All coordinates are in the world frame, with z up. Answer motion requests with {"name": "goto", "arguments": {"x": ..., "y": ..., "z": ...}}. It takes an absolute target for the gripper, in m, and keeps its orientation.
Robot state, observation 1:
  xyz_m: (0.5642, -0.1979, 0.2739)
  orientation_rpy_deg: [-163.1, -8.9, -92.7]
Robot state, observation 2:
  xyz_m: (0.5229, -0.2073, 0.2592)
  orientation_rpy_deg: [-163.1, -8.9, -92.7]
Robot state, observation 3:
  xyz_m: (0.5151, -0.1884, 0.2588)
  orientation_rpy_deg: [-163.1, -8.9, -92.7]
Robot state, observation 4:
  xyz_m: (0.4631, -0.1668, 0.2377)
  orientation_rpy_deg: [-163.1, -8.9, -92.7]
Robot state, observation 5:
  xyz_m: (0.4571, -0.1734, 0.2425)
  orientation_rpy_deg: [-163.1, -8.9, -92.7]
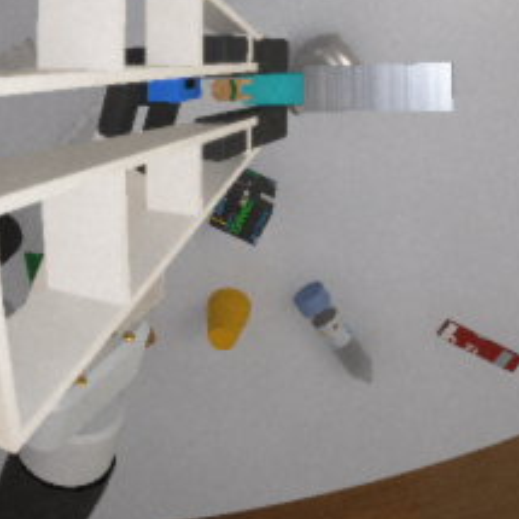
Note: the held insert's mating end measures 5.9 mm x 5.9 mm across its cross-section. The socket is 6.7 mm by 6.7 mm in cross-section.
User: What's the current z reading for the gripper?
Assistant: 0.2425

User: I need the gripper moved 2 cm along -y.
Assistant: {"name": "goto", "arguments": {"x": 0.4571, "y": -0.1934, "z": 0.2425}}
